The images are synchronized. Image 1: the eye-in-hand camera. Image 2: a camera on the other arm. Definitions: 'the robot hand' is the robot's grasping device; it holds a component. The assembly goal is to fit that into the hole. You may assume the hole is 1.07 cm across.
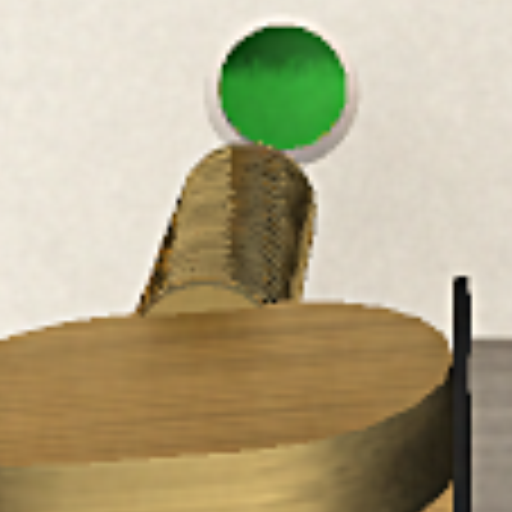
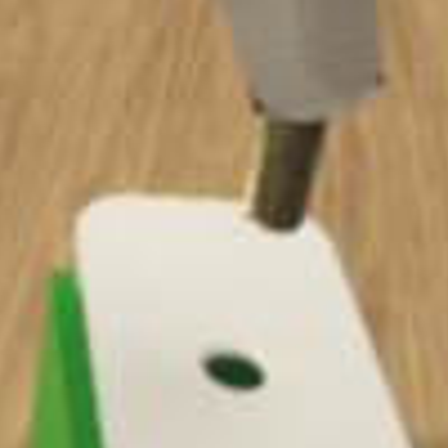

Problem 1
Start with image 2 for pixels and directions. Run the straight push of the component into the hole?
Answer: Yes. It's lined up and straight, so slide it straight in.
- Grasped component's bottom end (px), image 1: (248, 208)
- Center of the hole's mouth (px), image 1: (281, 91)
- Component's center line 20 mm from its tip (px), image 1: (219, 312)
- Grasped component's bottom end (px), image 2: (273, 217)
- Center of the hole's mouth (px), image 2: (237, 366)
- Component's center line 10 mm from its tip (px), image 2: (285, 162)
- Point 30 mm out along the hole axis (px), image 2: (273, 216)
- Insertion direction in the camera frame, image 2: [-0.12, 0.79, 0.60]
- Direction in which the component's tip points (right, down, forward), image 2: [-0.12, 0.79, 0.60]
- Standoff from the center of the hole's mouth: 29.8 mm
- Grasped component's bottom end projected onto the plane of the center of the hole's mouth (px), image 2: (237, 366)
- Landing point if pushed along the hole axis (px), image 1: (281, 91)
